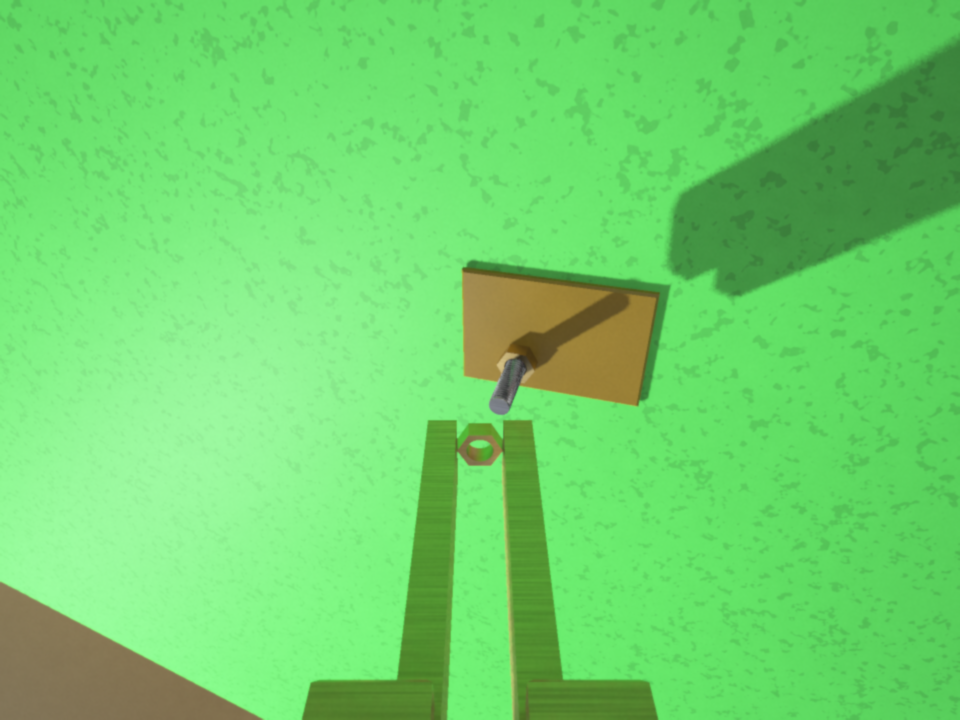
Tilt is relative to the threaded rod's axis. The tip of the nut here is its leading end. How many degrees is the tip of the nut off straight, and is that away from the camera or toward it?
8°, away from the camera
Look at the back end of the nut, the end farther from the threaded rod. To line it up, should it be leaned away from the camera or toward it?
Away
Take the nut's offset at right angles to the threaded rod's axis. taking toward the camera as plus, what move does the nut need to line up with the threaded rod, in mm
+2 mm
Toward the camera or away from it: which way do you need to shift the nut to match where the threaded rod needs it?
Toward
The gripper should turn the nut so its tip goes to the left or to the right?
So the tip goes to the right.
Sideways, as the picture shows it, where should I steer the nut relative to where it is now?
Further right
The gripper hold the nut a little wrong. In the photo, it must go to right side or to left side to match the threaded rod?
Right side
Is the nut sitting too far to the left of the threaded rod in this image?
Yes
